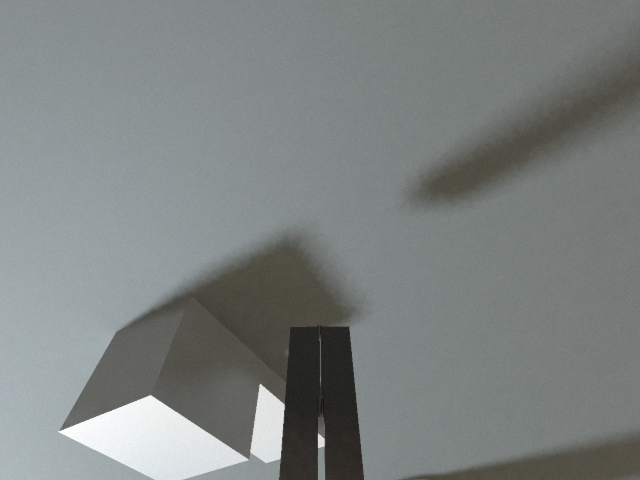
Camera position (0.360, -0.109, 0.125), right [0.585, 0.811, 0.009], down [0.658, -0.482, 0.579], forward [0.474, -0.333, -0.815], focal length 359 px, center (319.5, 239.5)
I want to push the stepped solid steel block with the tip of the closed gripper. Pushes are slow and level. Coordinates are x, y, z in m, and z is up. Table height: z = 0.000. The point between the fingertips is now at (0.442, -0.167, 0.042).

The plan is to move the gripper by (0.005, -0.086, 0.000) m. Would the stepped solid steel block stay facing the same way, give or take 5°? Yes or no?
No

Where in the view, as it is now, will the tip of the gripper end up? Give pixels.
(168, 419)
